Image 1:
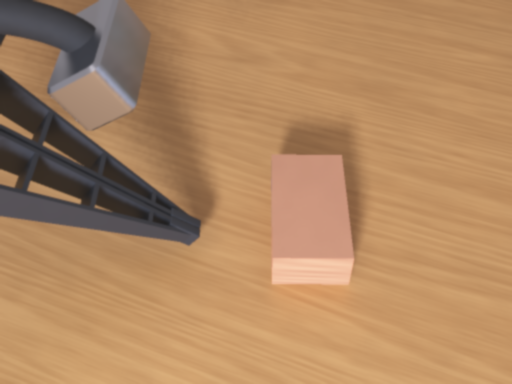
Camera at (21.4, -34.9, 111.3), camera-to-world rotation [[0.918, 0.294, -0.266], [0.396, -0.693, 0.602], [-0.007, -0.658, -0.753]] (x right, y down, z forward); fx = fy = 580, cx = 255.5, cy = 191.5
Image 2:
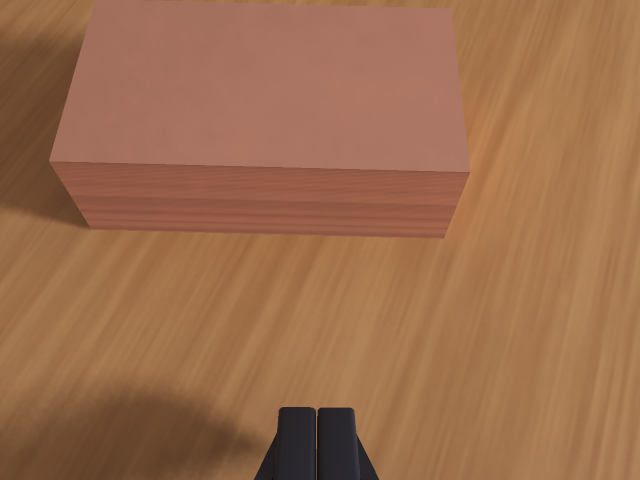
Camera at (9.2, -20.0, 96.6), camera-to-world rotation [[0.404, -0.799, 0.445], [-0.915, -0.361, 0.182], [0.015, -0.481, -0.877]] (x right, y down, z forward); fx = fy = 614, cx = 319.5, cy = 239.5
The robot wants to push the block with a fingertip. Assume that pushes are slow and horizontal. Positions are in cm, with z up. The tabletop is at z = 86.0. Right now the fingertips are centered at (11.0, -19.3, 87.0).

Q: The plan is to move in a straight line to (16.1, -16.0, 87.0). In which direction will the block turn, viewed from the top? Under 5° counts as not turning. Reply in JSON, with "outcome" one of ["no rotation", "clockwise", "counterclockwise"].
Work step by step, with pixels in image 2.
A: The push goes from (316, 433) to (267, 125).
In image 2, it goes mostly up.
The center of mass is at (270, 119). Projected to the push's height, it's at (271, 124).
The push's line passes through the center of mass.
Pushing up, through the center of mass, slides it with almost no turn.
Answer: {"outcome": "no rotation"}
